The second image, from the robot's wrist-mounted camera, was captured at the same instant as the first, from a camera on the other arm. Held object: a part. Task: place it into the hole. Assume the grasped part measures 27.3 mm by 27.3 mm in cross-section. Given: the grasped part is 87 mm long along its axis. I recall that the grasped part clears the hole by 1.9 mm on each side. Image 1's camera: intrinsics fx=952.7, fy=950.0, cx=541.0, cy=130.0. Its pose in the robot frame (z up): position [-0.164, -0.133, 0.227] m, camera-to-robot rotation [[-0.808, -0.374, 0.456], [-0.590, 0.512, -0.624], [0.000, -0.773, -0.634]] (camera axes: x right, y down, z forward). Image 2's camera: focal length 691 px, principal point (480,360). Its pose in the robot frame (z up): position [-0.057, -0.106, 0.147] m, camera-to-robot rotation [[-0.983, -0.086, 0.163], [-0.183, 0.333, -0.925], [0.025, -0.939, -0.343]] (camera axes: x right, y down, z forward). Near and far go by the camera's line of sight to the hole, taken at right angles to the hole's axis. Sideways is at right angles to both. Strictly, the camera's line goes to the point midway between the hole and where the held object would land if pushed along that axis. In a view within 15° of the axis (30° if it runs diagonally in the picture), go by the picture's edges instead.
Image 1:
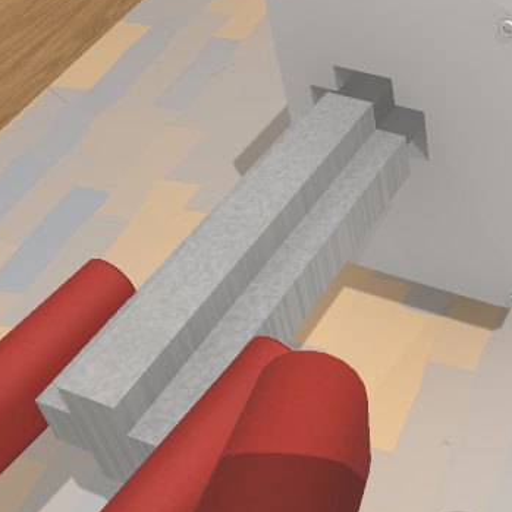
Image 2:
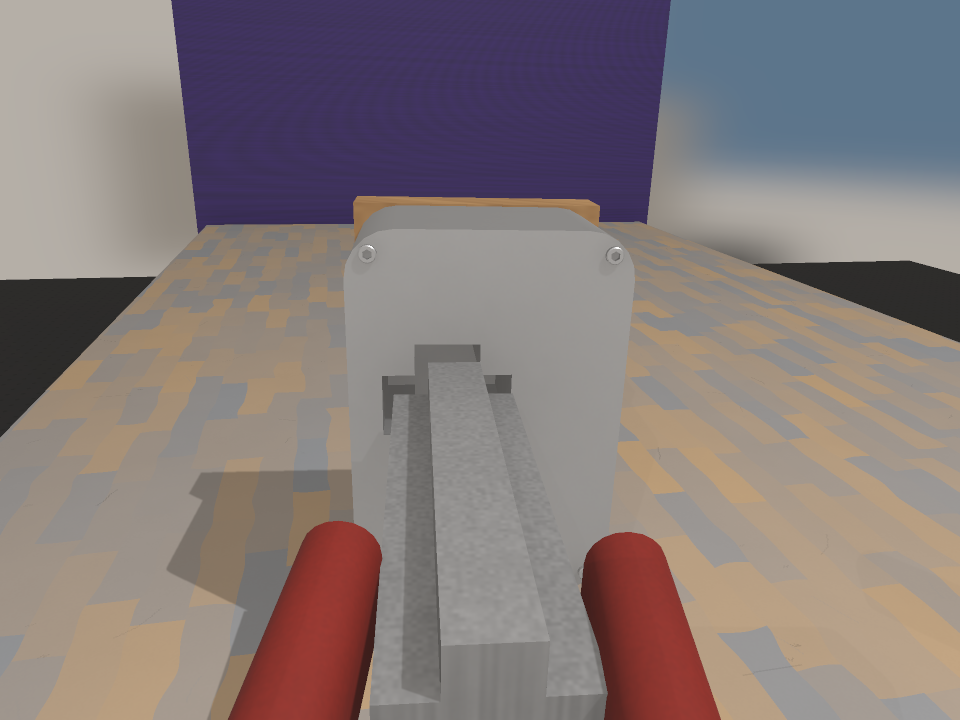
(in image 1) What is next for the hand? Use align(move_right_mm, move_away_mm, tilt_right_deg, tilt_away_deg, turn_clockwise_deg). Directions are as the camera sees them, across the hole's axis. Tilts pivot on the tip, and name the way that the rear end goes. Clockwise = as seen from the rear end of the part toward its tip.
align(-0.6, 1.0, 0, 0, 0)
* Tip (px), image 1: (356,142)
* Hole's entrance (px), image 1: (369,122)
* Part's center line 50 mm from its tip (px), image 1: (234,291)
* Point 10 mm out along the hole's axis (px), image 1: (349,147)
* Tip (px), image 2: (453,417)
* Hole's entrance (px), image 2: (447,405)
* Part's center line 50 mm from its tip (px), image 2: (468,545)
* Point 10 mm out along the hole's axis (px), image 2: (449,422)
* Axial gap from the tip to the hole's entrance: 8.2 mm
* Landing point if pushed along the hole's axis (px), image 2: (451,403)
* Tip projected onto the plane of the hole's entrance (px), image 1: (373,122)

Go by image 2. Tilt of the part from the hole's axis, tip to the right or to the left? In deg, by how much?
0°

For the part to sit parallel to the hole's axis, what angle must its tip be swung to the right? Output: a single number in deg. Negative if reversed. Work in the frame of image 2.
0
